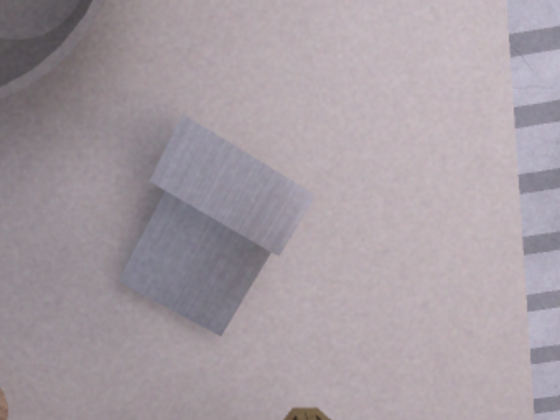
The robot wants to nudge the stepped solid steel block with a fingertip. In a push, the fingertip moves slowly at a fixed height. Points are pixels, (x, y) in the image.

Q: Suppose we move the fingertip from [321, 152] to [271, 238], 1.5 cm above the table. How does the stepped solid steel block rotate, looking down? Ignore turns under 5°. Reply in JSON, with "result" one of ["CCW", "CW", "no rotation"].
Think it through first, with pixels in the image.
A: In the image, it goes mostly down.
The center of mass is at [223, 212].
The push's line passes right of the center of mass.
Pushing down, right of the center of mass, turns it clockwise.
Answer: {"result": "CW"}
